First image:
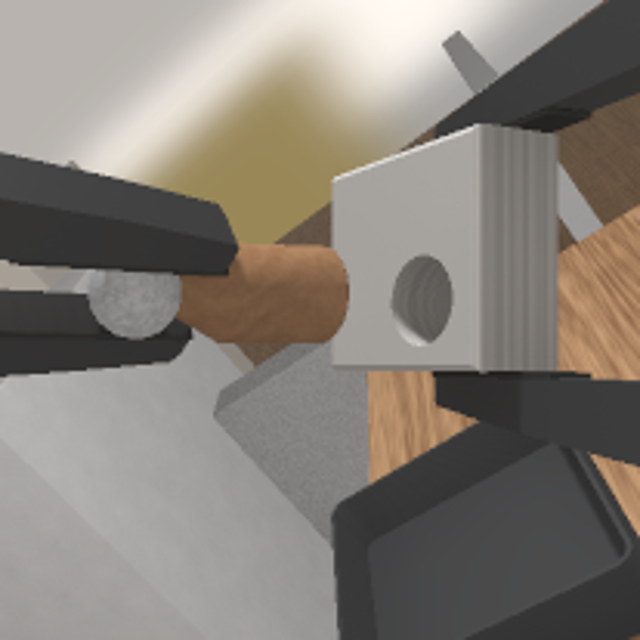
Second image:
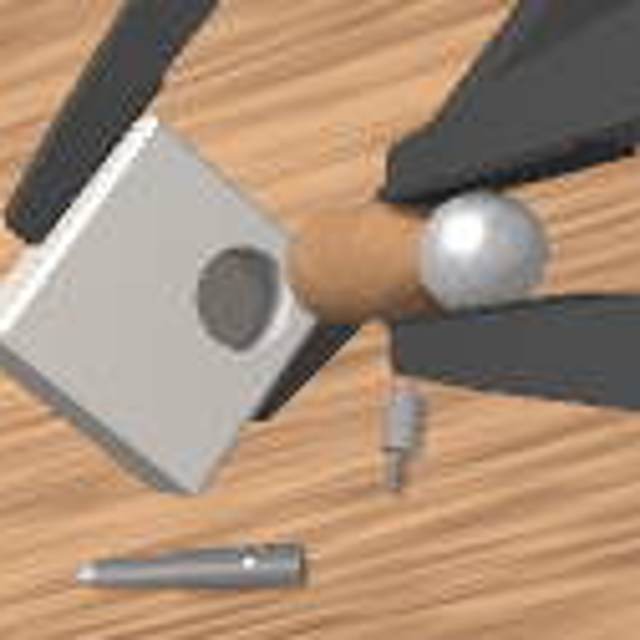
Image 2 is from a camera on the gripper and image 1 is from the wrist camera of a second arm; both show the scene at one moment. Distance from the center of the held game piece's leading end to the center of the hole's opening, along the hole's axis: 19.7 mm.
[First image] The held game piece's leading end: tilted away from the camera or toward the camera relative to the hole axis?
Toward

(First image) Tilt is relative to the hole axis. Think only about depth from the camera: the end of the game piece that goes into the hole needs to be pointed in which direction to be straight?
Away from the camera

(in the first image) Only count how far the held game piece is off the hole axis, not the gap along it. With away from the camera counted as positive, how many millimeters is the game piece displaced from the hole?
-3 mm
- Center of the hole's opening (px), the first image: (420, 300)
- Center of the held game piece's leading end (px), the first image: (324, 295)
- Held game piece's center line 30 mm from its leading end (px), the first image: (121, 291)
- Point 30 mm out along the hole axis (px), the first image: (249, 293)
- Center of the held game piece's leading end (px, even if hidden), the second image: (335, 266)
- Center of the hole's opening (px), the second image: (244, 298)
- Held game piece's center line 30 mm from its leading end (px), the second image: (493, 252)
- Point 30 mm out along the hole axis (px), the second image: (369, 279)
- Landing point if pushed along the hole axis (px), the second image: (257, 280)
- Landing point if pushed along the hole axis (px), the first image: (434, 299)
